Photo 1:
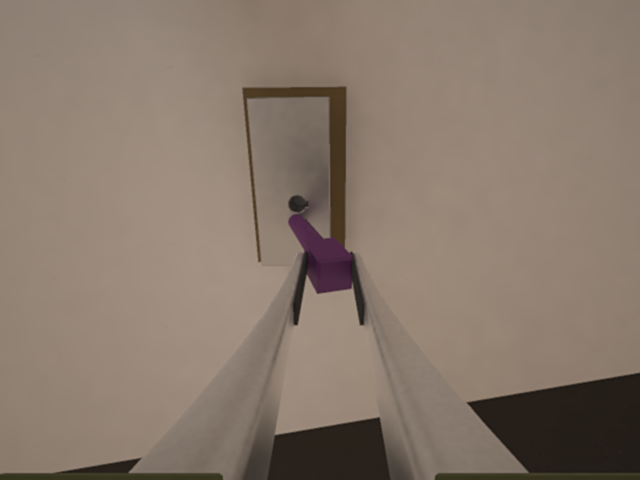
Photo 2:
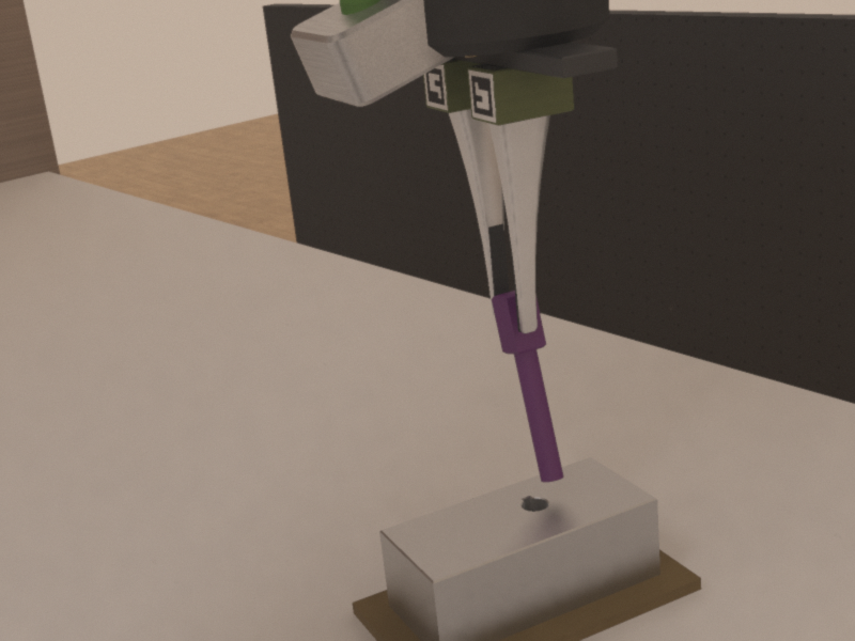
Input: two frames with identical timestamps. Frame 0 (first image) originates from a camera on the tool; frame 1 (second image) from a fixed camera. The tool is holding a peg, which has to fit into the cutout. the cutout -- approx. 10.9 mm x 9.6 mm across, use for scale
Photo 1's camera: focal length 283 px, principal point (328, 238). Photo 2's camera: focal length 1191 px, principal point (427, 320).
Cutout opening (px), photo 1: (297, 204)
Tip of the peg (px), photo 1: (296, 221)
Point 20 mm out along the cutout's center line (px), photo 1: (292, 212)
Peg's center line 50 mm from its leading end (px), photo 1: (320, 255)
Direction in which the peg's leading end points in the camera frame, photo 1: [-0.29, -0.30, 0.91]
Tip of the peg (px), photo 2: (552, 478)
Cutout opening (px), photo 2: (534, 504)
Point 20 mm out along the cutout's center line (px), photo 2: (531, 454)
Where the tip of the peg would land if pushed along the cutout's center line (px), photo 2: (553, 497)
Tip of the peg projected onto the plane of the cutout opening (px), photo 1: (297, 218)
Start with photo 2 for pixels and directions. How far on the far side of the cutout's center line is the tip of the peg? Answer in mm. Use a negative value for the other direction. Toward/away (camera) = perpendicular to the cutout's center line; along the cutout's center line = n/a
3.9
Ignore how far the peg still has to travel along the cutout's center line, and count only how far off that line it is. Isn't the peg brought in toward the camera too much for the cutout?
No
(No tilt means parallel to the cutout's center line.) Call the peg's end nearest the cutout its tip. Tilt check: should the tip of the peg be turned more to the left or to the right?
left
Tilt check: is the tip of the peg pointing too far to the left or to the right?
right
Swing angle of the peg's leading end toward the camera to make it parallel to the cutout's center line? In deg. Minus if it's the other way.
-15
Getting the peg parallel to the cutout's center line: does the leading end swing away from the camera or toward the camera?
Away
